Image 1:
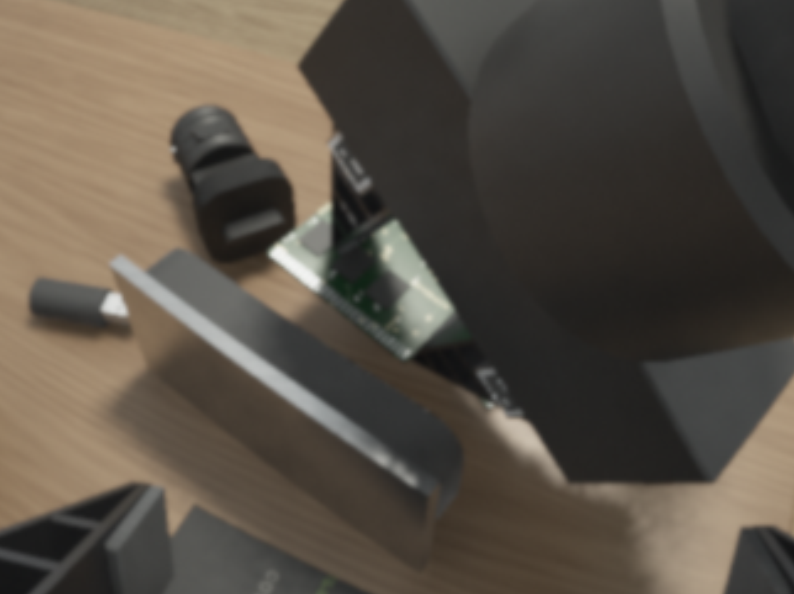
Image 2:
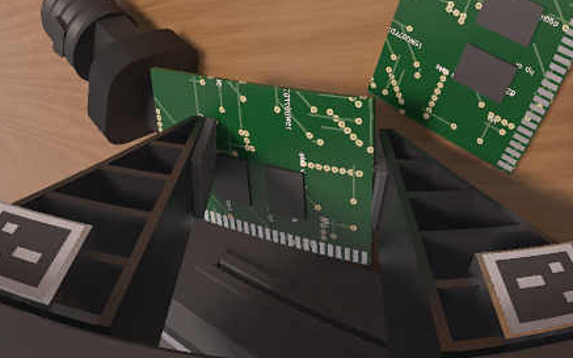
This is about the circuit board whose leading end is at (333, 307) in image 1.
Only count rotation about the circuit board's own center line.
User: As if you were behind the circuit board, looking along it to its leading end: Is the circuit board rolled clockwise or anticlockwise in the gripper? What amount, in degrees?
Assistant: Clockwise, 26°
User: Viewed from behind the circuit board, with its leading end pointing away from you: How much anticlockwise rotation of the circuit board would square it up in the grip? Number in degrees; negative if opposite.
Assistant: 26
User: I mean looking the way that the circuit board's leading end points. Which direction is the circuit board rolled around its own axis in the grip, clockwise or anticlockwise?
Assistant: Clockwise
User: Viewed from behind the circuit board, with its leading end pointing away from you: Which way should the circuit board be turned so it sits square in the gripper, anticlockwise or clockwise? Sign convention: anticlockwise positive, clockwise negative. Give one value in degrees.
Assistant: 26
